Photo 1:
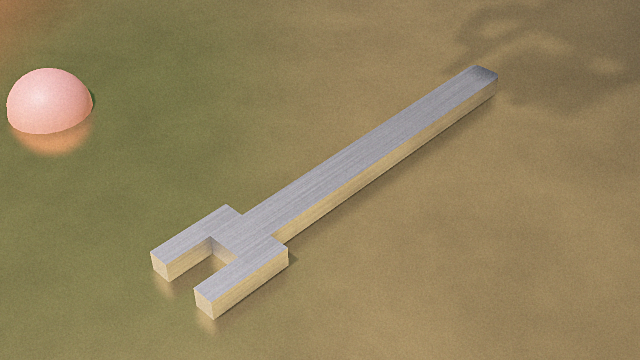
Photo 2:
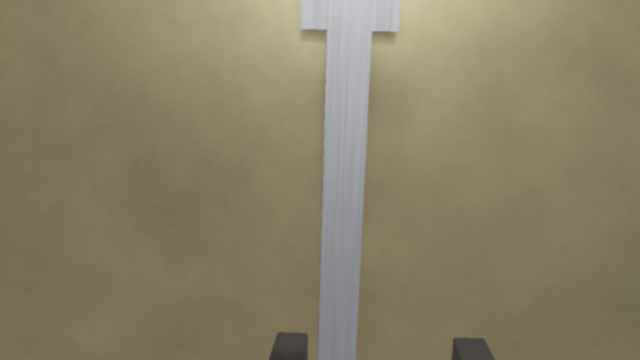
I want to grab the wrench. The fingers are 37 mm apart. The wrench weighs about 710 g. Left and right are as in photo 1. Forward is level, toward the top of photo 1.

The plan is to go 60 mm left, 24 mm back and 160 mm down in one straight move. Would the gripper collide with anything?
No
